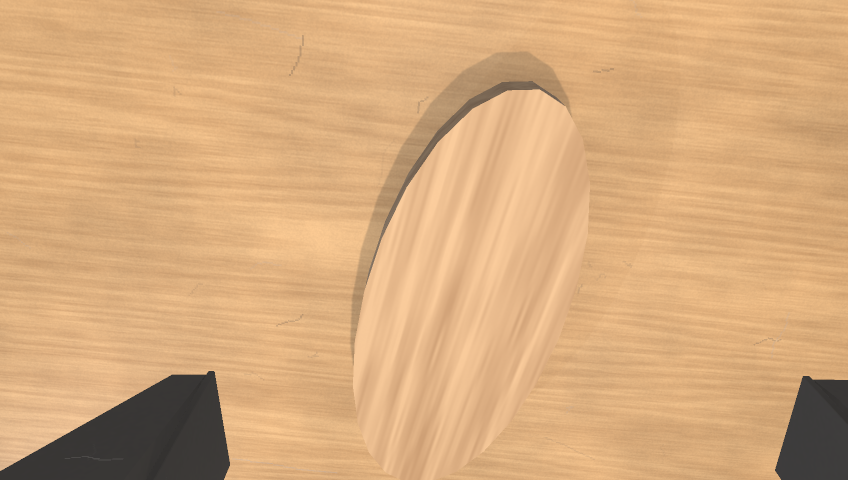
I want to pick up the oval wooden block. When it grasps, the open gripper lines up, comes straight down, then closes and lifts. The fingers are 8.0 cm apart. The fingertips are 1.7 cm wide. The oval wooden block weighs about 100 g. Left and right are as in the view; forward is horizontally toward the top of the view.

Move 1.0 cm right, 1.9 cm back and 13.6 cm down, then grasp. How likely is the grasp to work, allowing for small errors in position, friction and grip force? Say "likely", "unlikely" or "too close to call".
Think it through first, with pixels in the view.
Open fingertips: (379, 210) and (602, 211)
Their height above the table: 1.1 cm
Way in: clear.
The fingers overlap it by 0.6 cm from their tips.
Width at the pads: 7.2 cm
Once gripped, the pads press on it about 10° from head-on.
Weight: about 100 g
Center of mass: (462, 303), 4.0 cm horizontally from the middle of where it's gripped
The pads can hold that.
Answer: likely
